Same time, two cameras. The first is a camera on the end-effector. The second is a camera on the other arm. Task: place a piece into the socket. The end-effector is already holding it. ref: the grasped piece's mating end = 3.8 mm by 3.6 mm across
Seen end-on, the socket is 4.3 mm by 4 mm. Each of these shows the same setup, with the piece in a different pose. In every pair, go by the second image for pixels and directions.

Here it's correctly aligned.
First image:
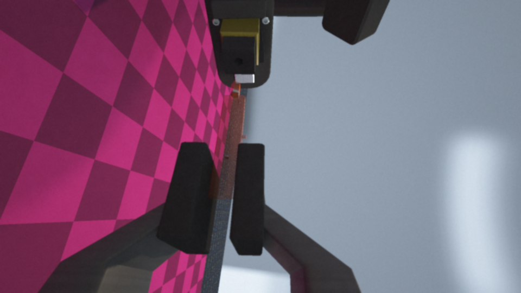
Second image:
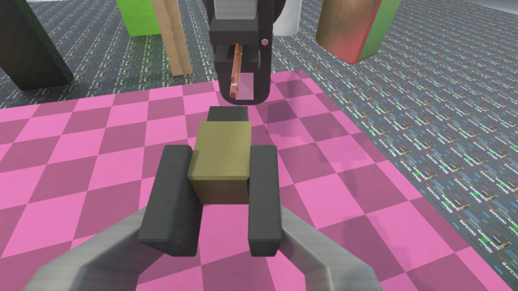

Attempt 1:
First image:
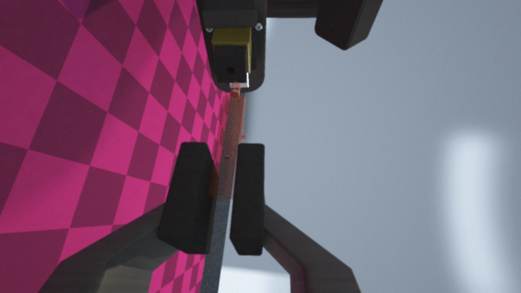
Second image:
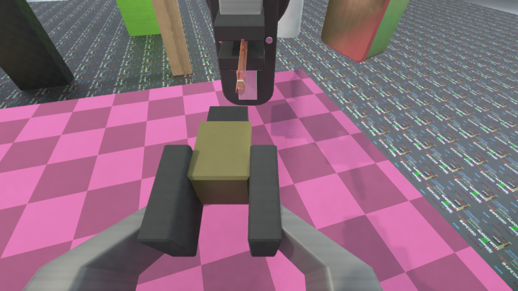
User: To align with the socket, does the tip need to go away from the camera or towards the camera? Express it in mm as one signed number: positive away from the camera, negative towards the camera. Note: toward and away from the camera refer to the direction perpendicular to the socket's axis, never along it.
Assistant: 4.2
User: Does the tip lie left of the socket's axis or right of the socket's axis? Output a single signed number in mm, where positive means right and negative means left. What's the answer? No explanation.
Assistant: 2.5
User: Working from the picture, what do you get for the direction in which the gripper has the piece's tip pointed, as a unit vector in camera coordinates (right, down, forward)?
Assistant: [0.00, 0.76, -0.64]

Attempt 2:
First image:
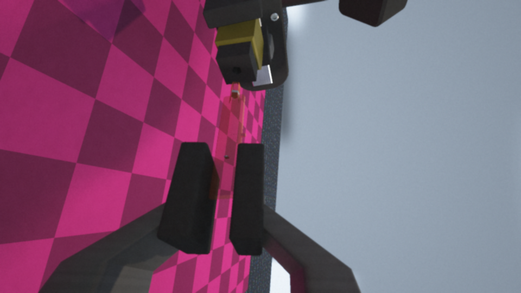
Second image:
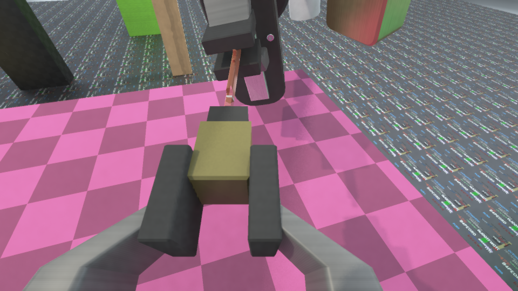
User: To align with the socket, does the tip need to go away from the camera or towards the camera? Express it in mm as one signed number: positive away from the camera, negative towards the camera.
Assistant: -0.4
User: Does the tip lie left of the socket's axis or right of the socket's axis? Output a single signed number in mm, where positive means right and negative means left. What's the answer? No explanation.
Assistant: -1.7
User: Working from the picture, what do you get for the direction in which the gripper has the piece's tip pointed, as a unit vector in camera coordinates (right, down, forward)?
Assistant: [-0.03, 0.80, -0.60]

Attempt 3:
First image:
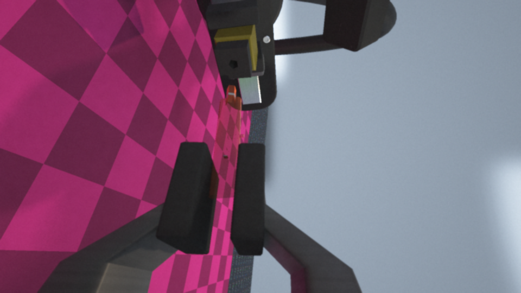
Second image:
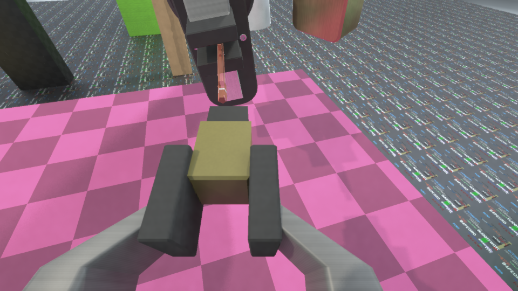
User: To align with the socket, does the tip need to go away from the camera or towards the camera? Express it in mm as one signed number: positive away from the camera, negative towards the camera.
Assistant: -1.1
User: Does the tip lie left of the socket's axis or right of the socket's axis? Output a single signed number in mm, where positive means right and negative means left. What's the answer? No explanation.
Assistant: -4.4
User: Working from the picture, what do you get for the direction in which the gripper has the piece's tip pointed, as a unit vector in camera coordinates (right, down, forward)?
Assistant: [0.12, 0.80, -0.59]

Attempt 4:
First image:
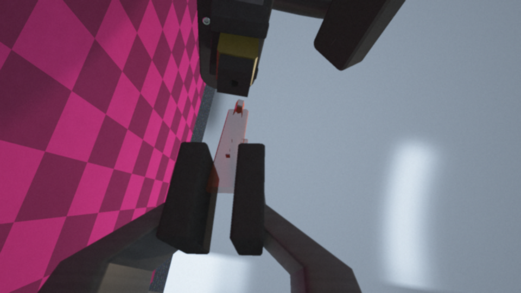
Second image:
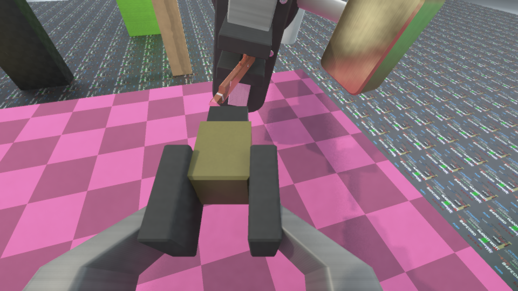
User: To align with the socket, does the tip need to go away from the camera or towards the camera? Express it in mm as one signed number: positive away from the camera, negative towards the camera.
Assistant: 2.3
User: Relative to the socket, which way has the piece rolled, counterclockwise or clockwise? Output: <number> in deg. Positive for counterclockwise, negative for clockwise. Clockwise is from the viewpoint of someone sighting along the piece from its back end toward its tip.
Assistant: 13
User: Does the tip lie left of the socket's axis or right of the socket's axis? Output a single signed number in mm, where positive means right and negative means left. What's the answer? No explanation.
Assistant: -7.6
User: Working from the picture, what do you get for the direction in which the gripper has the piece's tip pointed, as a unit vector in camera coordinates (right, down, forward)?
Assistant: [-0.31, 0.68, -0.66]

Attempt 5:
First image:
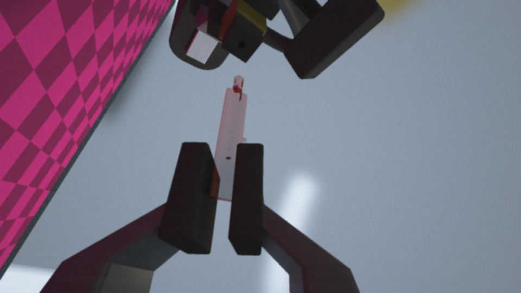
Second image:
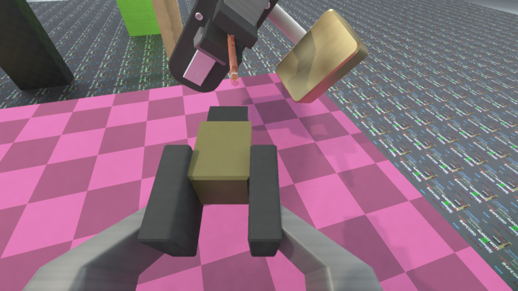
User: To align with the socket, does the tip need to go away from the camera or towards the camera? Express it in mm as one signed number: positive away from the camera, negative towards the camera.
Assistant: -0.1
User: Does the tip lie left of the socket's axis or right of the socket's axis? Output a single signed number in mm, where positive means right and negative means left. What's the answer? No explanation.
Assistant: 0.0
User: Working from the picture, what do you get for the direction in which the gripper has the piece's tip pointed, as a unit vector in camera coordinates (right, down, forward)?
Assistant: [0.13, 0.78, -0.62]
